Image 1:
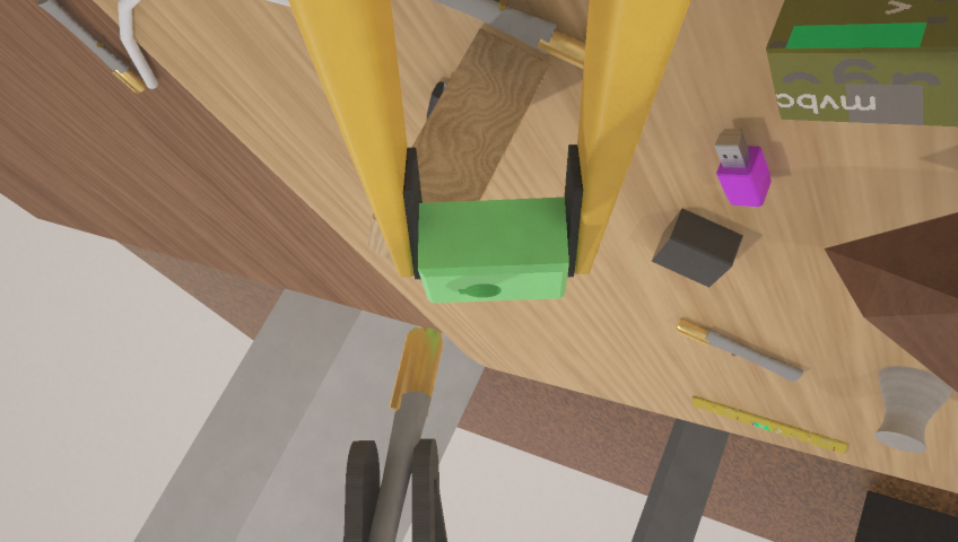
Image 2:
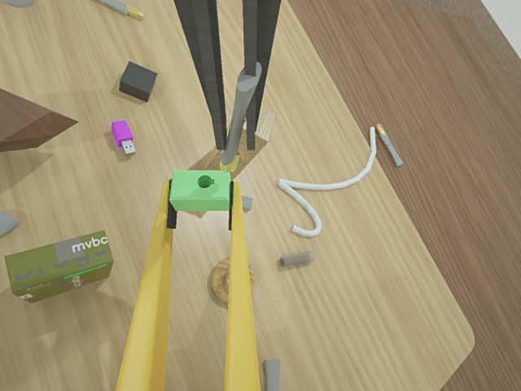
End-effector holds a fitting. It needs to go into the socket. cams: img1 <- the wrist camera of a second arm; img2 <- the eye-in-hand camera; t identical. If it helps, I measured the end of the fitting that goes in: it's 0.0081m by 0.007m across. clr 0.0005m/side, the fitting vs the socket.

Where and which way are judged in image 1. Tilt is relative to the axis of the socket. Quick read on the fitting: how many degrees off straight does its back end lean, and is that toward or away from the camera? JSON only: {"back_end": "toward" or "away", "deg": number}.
{"back_end": "toward", "deg": 2.2}

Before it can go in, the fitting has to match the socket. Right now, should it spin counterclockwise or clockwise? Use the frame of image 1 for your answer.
counterclockwise

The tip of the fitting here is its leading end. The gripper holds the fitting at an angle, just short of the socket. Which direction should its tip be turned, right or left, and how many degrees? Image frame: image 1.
Left, 11.6 degrees

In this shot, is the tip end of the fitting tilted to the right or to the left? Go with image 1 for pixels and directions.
It's tilted to the right.

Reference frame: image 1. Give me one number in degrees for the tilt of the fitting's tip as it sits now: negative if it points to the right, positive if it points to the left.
-11.6°

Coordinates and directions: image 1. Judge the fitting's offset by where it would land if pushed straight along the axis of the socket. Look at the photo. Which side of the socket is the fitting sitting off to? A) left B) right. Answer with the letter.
A

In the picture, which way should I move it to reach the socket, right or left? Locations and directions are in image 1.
right

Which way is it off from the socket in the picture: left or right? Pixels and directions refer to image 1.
Left

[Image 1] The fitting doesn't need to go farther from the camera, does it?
No, it doesn't.
